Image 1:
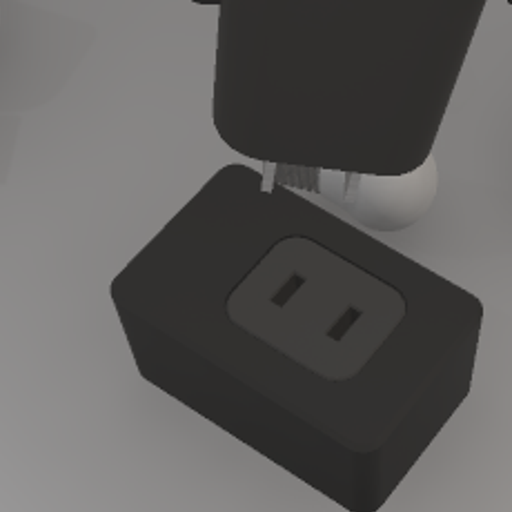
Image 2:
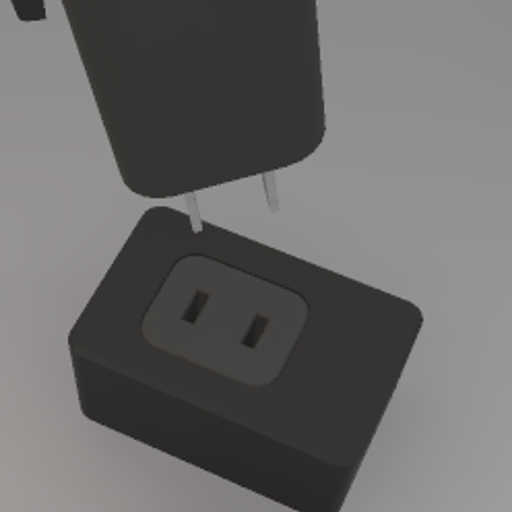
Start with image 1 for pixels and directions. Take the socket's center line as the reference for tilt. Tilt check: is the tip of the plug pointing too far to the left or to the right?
left
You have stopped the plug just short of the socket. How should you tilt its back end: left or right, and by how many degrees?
Left, 10°
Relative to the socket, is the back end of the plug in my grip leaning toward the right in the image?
Yes
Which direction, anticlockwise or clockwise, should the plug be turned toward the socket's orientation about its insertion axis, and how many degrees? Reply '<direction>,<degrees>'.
clockwise,35
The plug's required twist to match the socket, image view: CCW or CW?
CW
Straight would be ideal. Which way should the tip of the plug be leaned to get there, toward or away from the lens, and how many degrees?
Toward the lens, 5°
